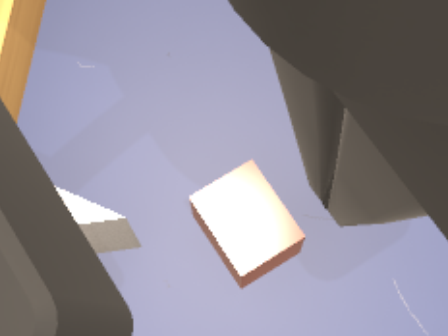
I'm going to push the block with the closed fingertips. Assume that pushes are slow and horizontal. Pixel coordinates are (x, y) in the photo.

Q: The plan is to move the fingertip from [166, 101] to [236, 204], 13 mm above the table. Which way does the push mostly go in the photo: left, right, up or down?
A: down

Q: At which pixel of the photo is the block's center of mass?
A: [246, 225]

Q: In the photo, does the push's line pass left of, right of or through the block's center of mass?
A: Through it

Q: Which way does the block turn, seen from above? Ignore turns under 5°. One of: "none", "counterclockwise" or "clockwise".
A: none
